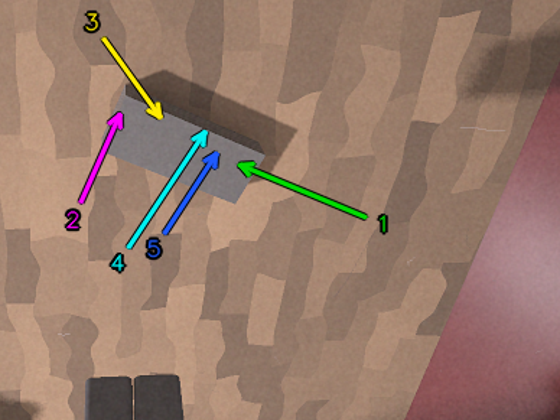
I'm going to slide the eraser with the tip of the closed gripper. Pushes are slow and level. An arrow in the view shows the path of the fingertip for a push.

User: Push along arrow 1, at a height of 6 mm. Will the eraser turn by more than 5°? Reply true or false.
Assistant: false

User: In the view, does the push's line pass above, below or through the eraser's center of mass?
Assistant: Through it

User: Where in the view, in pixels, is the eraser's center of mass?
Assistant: (182, 146)

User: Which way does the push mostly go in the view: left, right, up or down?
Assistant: left

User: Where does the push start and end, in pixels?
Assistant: From (365, 217) to (240, 165)
